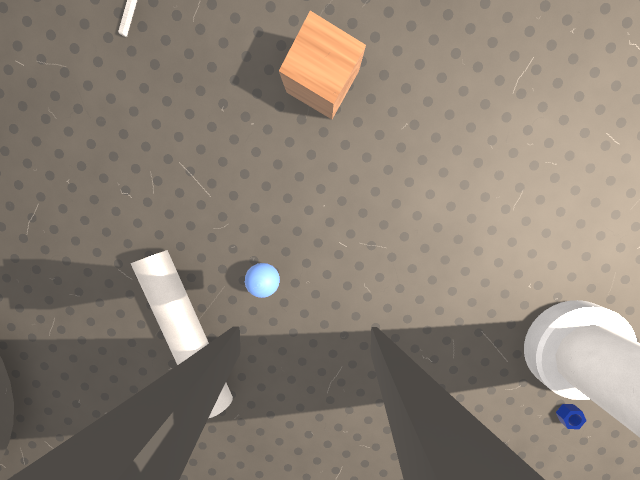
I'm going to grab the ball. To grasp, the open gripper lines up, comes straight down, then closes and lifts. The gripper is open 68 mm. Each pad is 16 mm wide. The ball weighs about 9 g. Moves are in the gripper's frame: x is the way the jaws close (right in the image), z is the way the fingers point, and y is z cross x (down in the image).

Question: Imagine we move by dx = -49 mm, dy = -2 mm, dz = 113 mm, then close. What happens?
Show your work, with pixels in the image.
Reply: Open fingertips: [219, 278] and [296, 278]
Their height above the table: 17 mm
Way in: clear.
The fingers overlap it by 14 mm from their tips.
Width at the pads: 30 mm
Once gripped, the pads press on it about 10° from head-on.
Weight: about 9 g
Center of mass: [262, 280], 2 mm horizontally from the middle of where it's gripped
The pads can hold that.
Answer: It's held firmly, and lifts cleanly.
